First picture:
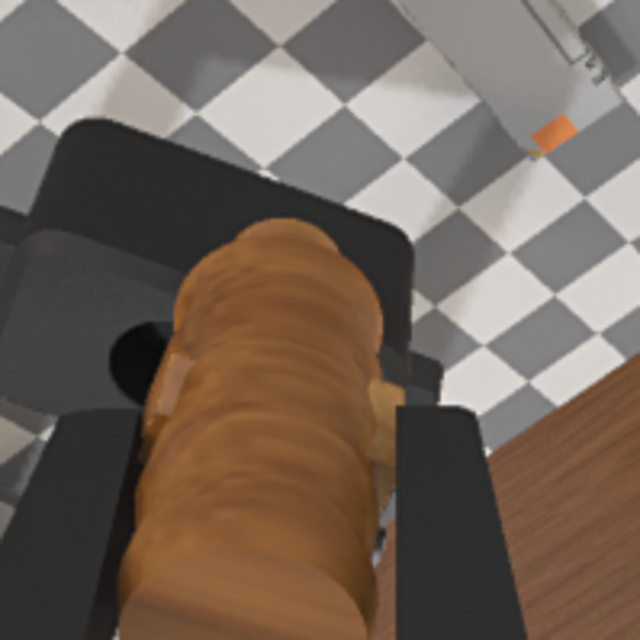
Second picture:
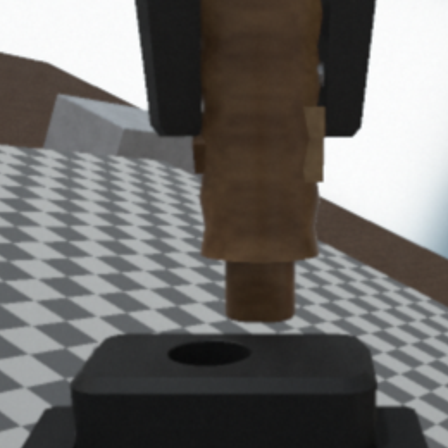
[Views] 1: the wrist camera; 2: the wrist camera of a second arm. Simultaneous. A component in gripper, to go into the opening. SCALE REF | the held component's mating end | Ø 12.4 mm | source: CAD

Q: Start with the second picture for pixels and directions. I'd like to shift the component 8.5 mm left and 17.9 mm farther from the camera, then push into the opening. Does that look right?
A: Not yet. That move goes the wrong way. Tilt the component's tail end 4° closer to the camera, pivoting on its tip. Move the component 8.5 mm left and 17.9 mm closer to the camera. Then slide it straight in.
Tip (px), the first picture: (284, 267)
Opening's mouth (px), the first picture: (167, 369)
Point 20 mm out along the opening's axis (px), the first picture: (137, 493)
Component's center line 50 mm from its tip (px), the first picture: (248, 598)
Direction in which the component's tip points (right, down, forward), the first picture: [0.01, -0.54, 0.84]
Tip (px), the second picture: (260, 316)
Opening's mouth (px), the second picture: (209, 352)
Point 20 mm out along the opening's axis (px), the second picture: (205, 225)
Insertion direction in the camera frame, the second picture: [0.00, 0.95, 0.33]
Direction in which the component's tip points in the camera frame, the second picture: [-0.01, 0.97, 0.26]
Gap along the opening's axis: 0.6 mm
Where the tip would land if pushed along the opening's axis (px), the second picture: (260, 319)
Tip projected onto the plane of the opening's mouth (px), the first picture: (285, 264)

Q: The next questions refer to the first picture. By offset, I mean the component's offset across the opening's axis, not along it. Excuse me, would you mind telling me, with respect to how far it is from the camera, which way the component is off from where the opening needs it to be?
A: Too near the camera

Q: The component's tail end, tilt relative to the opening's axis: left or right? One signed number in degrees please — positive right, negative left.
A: 1
